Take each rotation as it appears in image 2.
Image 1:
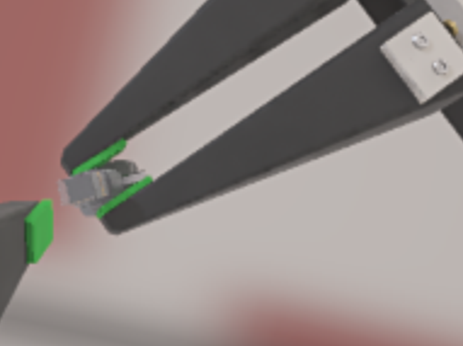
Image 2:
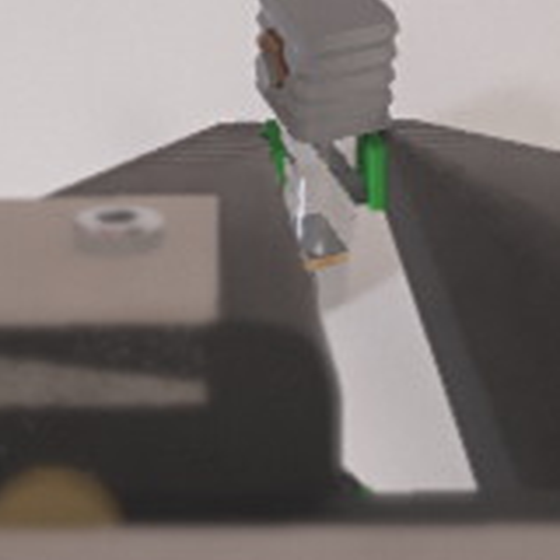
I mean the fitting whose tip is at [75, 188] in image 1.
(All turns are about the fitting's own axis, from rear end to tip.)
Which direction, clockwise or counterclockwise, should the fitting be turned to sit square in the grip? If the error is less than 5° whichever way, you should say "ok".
Clockwise

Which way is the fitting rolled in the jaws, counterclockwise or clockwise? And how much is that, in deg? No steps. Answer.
Counterclockwise, 20°
